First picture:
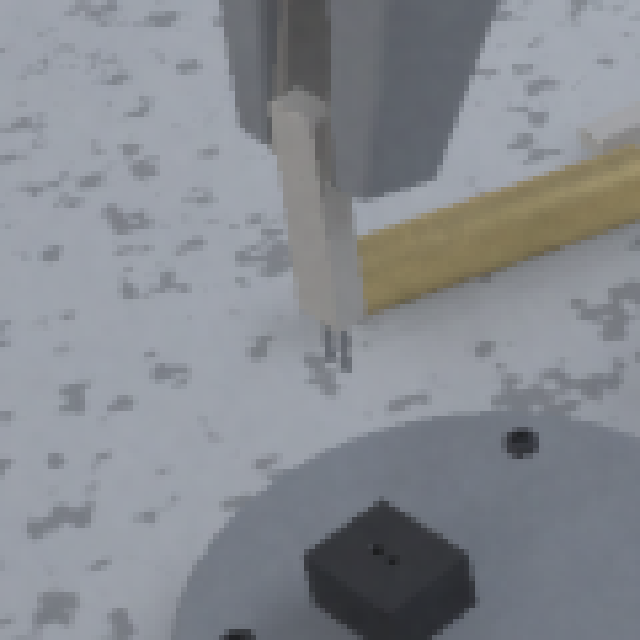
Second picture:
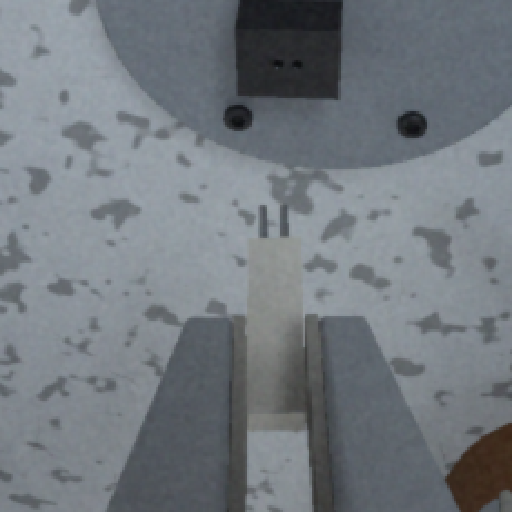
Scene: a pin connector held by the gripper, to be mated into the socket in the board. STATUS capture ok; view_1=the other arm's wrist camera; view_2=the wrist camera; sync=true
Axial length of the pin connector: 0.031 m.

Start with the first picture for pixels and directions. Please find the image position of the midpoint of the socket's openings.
(385, 554)
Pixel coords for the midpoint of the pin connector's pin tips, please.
(339, 364)
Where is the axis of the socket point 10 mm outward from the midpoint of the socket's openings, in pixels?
(372, 484)
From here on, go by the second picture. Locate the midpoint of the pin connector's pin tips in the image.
(273, 207)
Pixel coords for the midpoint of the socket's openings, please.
(287, 64)
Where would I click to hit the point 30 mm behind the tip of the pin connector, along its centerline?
(276, 415)
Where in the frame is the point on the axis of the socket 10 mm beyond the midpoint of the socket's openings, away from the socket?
(282, 110)
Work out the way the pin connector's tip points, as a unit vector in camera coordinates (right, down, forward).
[0.01, -0.61, 0.79]
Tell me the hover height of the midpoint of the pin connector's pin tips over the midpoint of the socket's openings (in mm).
27 mm
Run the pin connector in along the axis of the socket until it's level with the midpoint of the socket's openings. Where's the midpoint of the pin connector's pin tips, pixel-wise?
(288, 72)
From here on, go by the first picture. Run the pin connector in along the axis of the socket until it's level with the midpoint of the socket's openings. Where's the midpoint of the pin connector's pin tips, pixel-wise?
(376, 560)
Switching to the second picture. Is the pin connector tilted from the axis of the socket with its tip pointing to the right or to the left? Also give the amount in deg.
Left, 5 degrees
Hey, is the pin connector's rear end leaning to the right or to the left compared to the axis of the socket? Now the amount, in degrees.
Right, 5 degrees
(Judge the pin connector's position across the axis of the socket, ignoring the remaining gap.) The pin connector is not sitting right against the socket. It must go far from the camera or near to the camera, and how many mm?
Near to the camera, by 1 mm.
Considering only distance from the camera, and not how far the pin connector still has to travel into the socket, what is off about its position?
It is too far from the camera
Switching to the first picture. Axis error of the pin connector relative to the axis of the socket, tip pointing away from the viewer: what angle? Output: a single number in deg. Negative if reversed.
4
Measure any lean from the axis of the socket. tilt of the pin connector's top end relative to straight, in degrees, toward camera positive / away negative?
+4°
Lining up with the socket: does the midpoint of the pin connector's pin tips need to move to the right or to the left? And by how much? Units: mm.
Right, 1 mm
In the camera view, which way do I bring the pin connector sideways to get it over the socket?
To the right
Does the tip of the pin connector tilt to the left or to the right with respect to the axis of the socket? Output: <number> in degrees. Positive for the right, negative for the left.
-2
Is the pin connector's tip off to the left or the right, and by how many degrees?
The left, 2°
